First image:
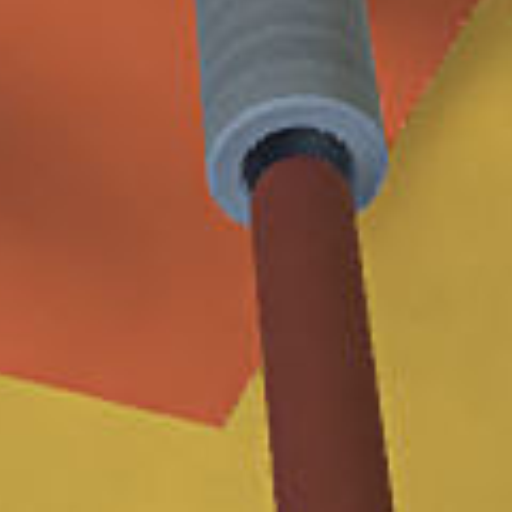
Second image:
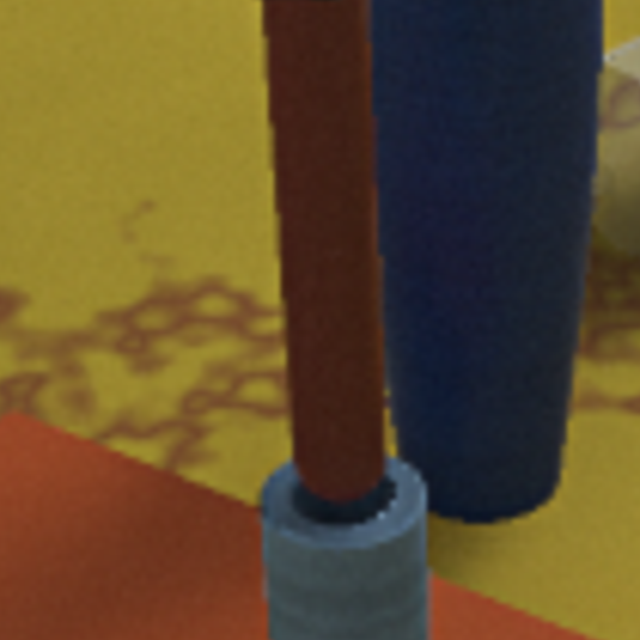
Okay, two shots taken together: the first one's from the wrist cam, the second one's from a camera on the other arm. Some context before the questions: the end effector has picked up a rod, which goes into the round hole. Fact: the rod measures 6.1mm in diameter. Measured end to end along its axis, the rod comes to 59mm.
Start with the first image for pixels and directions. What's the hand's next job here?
It's lined up and straight, so guide it straight in.
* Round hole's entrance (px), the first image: (297, 172)
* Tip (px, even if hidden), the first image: (297, 174)
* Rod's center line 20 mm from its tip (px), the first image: (324, 423)
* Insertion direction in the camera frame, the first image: [-0.04, -0.77, 0.64]
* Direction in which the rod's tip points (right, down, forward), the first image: [-0.04, -0.77, 0.64]
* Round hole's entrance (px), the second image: (342, 493)
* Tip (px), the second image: (342, 491)
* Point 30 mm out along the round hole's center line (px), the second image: (320, 95)
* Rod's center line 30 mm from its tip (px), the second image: (320, 93)
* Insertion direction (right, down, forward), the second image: [-0.08, 0.76, 0.64]
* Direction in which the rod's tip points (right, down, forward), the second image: [-0.08, 0.76, 0.64]
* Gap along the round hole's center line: 0.1 mm
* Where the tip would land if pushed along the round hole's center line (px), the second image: (342, 493)
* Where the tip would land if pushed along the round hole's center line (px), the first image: (297, 172)
